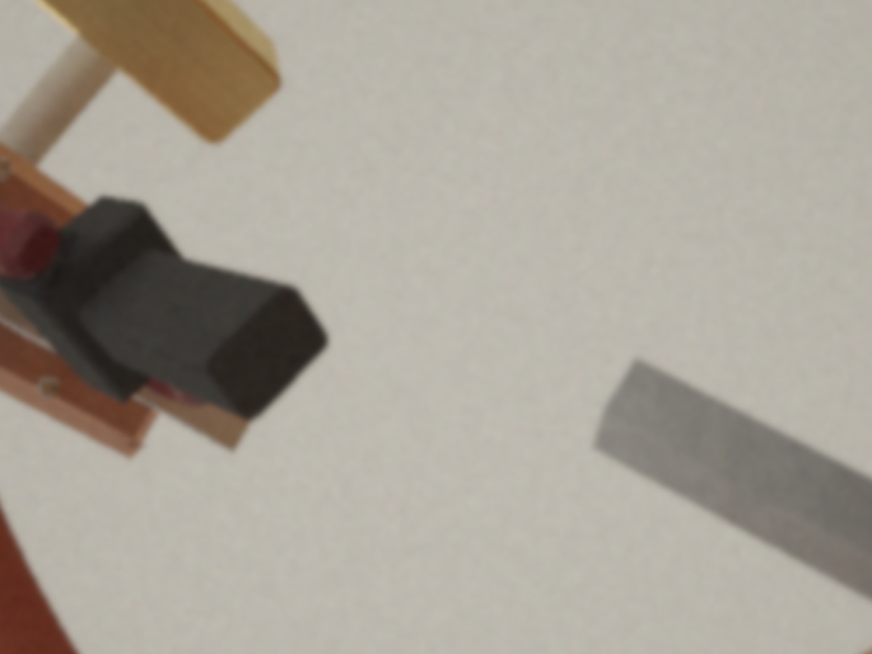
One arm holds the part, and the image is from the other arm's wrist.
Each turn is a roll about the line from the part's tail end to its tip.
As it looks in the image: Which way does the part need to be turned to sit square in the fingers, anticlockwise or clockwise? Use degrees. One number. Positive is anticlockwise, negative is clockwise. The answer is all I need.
17.3
